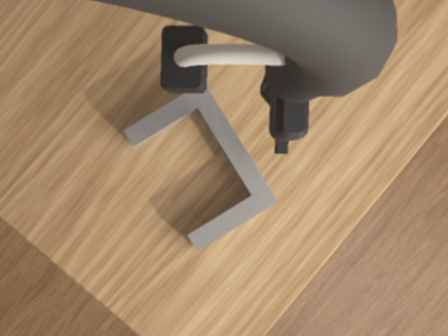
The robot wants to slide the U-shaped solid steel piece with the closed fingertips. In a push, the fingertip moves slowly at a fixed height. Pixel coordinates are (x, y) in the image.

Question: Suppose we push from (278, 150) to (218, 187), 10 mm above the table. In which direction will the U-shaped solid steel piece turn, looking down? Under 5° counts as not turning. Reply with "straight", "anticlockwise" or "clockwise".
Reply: clockwise
